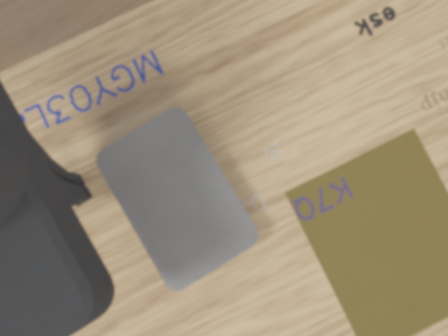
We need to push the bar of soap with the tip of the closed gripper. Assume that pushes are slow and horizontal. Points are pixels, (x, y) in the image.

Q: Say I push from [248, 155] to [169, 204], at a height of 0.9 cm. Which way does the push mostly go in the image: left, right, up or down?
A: left

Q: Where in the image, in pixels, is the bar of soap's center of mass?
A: [178, 198]

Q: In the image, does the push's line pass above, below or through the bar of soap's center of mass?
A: Through it

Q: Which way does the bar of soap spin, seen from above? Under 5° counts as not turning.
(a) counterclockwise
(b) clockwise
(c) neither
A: c
